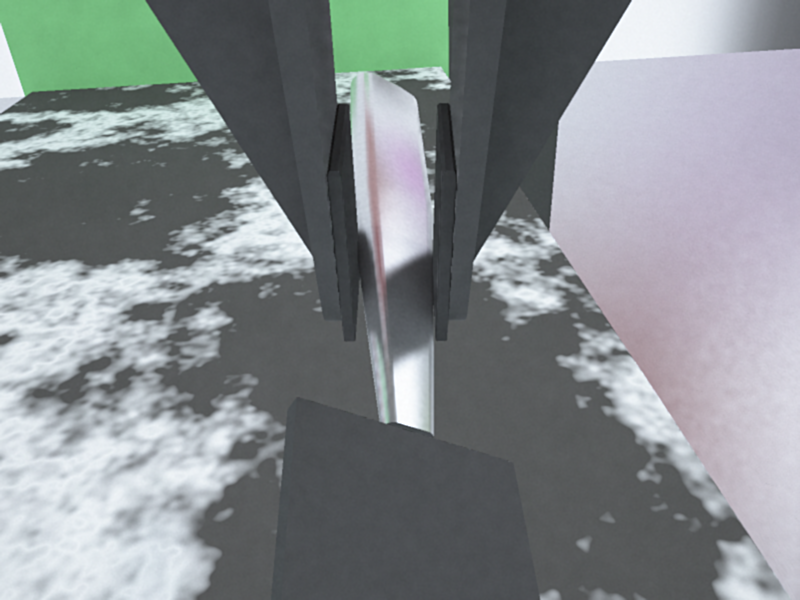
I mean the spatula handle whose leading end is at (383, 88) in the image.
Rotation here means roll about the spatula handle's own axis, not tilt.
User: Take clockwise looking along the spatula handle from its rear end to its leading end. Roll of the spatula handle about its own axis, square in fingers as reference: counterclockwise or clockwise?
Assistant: clockwise

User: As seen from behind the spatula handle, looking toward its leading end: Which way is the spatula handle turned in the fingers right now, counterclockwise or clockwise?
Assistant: clockwise

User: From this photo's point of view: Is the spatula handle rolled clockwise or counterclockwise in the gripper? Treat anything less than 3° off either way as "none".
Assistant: clockwise
